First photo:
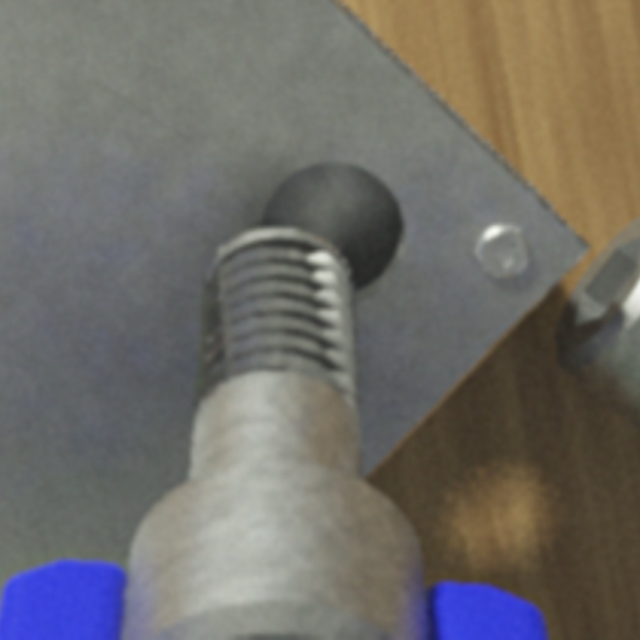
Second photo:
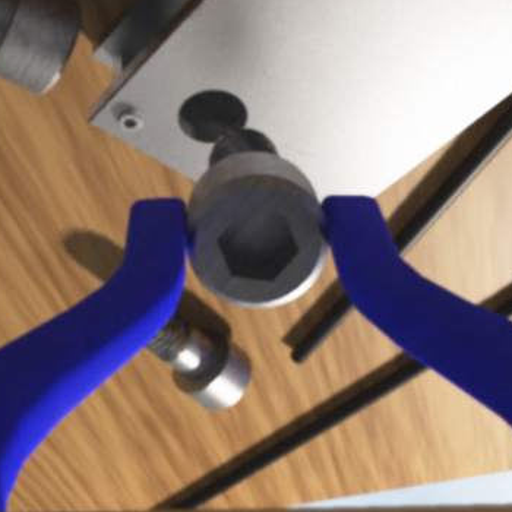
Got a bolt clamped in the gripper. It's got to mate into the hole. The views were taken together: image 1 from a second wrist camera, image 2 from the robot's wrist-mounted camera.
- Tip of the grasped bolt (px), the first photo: [278, 284]
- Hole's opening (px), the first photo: [332, 234]
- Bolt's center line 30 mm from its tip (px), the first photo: [275, 600]
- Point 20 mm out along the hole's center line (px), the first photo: [344, 288]
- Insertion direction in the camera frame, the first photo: [-0.01, -0.01, 1.00]
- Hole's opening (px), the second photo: [212, 117]
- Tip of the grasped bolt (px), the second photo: [243, 161]
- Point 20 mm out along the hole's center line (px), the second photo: [217, 197]
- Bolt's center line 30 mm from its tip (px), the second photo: [254, 222]
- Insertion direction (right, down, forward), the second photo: [-0.04, -0.74, 0.67]
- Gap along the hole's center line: 13.3 mm
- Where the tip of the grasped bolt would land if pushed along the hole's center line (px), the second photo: [239, 109]
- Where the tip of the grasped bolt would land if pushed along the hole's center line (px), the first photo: [277, 249]
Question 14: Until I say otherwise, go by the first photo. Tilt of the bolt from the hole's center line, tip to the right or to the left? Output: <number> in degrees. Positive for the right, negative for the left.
+1
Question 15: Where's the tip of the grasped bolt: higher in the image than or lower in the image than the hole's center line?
Lower
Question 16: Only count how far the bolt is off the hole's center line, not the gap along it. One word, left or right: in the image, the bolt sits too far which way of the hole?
left
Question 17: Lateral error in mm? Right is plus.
-4.8 mm
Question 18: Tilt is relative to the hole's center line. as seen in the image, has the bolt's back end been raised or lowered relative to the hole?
it's been lowered.
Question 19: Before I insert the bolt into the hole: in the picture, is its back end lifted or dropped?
Dropped
